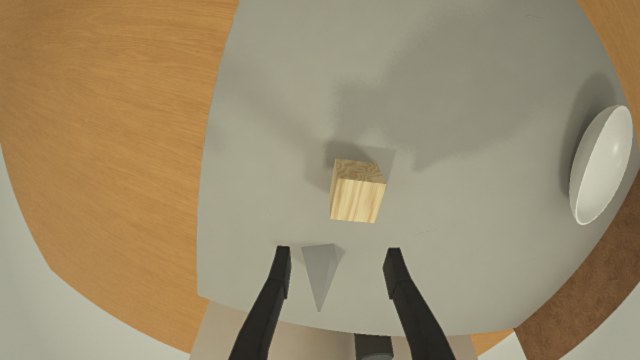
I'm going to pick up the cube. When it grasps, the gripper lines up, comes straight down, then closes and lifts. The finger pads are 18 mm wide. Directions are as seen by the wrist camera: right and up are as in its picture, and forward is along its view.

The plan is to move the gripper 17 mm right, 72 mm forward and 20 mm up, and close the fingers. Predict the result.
It's held firmly, and lifts cleanly.
